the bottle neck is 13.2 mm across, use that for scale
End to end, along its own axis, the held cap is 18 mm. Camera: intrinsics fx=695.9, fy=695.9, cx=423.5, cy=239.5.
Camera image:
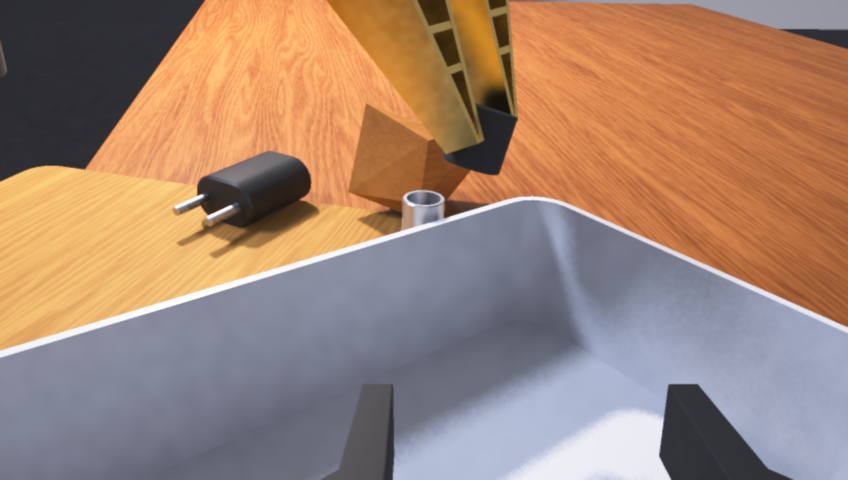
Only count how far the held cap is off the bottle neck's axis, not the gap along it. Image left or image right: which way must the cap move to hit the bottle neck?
Image left
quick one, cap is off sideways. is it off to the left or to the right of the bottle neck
to the right
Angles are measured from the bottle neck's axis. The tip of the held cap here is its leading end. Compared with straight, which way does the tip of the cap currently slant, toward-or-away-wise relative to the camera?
Toward the camera
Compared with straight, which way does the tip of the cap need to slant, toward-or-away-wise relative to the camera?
Away from the camera
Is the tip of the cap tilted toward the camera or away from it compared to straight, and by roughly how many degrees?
Toward the camera, 12°
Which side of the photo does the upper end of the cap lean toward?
The right.
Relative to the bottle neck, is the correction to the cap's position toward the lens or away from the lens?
Away from the lens
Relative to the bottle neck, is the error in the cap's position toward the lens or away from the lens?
Toward the lens
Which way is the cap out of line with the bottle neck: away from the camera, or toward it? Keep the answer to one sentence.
It is out of line toward the camera.
